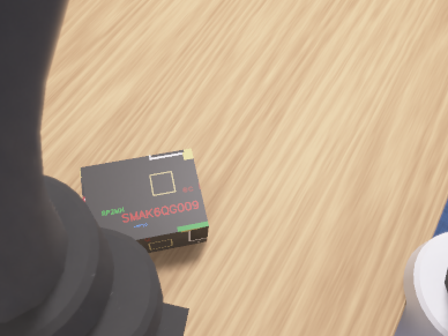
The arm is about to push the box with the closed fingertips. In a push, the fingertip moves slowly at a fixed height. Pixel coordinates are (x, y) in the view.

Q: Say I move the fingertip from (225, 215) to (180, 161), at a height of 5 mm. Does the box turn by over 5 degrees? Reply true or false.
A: true
